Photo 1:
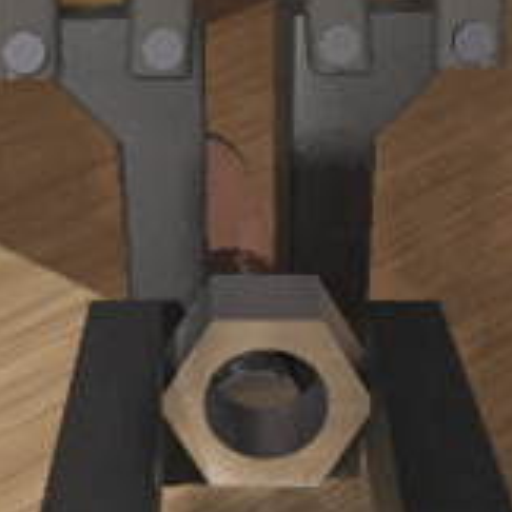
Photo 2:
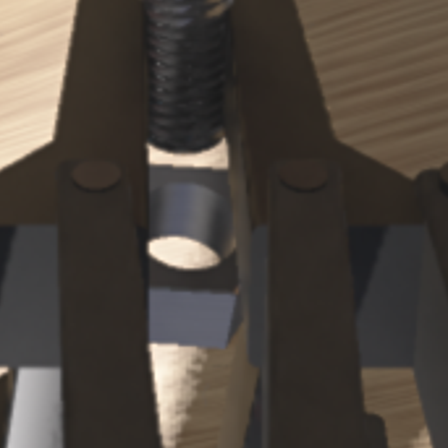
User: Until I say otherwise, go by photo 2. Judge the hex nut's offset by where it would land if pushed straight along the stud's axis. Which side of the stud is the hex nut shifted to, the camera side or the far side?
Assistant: The camera side, 10.5 mm.
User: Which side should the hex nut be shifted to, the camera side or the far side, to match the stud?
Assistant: The far side, 10.5 mm.
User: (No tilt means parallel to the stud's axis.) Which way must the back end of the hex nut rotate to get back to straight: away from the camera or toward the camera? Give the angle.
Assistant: Toward the camera, 6°
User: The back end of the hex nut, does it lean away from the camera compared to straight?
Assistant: Yes
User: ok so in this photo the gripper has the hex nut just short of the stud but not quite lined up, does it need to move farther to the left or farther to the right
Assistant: farther to the left
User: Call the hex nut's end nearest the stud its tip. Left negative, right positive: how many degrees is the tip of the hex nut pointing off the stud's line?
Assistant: 6°
